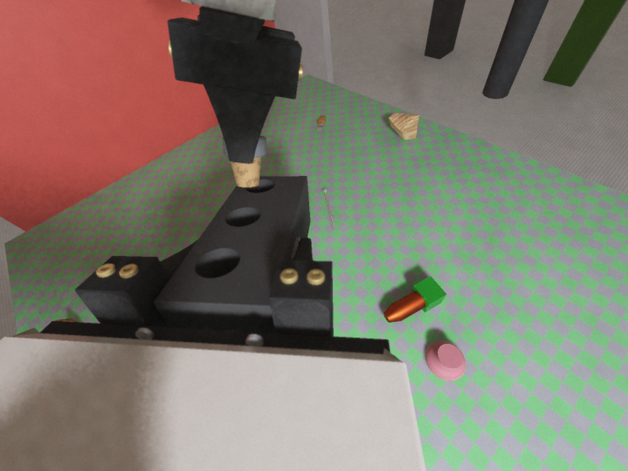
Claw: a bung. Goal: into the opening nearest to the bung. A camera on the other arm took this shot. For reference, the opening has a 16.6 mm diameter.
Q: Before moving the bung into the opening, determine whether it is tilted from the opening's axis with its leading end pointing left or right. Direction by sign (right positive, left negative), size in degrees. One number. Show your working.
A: Leading end at (247, 184)
10 mm back along its center line: (246, 166)
If it were straight, that would be at (244, 167)
The difference has a component of 2.6 px right
At about 1.89 px/mm, that's 2.6 / 1.89 = 1.4 mm
Its tail end leans asin(1.4 / 10) = 8° that way, so its leading end points left
Answer: -8
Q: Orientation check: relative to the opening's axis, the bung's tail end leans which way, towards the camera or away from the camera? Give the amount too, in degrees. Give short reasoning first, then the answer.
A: If it were straight, the bung would be seen about 65° from end-on
It's seen about 76° from end-on
Its tail end leans 76 - 65 = 11° away from the camera, so its leading end points towards the camera
Answer: 11° away
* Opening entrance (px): (260, 185)
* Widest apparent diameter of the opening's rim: 30 px
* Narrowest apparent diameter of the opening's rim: 13 px
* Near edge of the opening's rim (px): (261, 192)
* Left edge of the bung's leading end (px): (236, 184)
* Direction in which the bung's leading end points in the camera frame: [-0.03, 0.91, 0.42]
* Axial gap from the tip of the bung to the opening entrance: 1.6 mm
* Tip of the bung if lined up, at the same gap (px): (259, 183)
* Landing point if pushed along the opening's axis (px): (248, 187)
